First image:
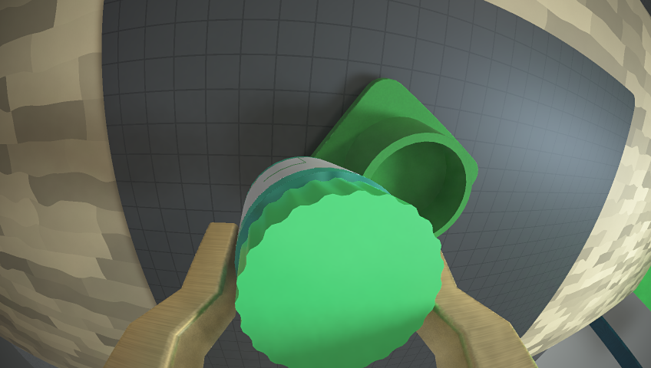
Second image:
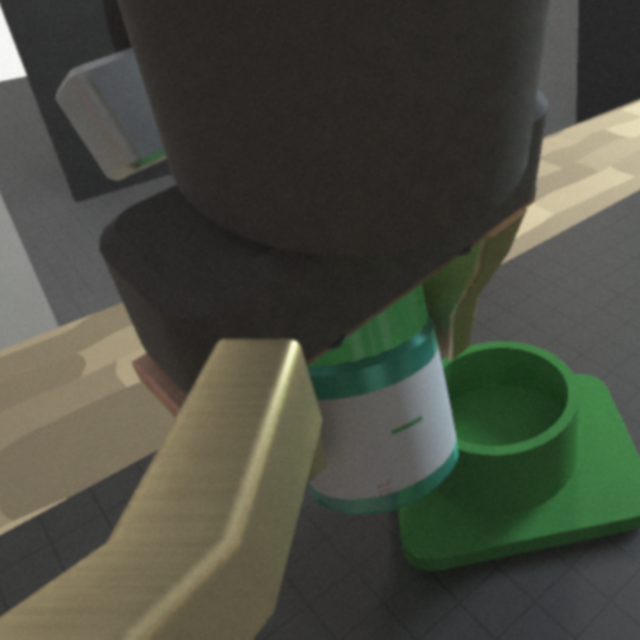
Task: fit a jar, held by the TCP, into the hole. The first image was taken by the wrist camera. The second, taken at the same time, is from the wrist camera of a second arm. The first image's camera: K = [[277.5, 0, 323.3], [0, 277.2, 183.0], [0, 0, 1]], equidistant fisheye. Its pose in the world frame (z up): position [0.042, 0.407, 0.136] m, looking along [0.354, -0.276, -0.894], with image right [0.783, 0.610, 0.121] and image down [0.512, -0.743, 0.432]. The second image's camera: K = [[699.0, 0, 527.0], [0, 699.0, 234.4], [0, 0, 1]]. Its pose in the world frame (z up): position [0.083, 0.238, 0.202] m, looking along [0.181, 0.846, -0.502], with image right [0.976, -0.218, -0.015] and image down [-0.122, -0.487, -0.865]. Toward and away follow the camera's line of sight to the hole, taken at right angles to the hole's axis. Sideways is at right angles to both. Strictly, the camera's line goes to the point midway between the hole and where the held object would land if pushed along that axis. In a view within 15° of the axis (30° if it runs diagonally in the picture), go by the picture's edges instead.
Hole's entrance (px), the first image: (418, 196)
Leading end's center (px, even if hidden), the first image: (301, 213)
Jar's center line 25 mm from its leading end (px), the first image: (316, 240)
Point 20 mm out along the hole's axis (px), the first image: (443, 225)
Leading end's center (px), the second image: (387, 471)
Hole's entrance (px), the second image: (498, 392)
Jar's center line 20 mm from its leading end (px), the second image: (371, 403)
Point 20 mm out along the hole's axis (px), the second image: (495, 341)
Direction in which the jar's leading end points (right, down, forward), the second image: [0.15, 0.95, 0.26]
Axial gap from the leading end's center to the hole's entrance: 5 mm
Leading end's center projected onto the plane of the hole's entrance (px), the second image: (389, 484)
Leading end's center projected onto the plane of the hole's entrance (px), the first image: (300, 205)

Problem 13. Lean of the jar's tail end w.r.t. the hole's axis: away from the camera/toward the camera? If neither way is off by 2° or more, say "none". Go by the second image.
Away

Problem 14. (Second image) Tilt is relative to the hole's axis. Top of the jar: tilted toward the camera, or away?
Away

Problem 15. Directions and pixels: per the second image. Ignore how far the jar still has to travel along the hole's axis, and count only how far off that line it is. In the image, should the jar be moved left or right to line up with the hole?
Right

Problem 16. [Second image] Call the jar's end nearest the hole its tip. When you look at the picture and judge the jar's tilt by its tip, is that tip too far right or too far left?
The tip is too far right.

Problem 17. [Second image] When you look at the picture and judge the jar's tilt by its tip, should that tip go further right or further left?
The tip should go further left.

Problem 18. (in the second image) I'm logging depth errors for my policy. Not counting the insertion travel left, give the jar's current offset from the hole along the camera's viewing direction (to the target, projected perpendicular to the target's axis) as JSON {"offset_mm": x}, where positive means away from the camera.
{"offset_mm": -29}

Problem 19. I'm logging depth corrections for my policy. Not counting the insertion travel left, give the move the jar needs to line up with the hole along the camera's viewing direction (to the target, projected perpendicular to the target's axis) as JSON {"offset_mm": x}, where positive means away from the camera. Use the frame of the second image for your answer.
{"offset_mm": 29}
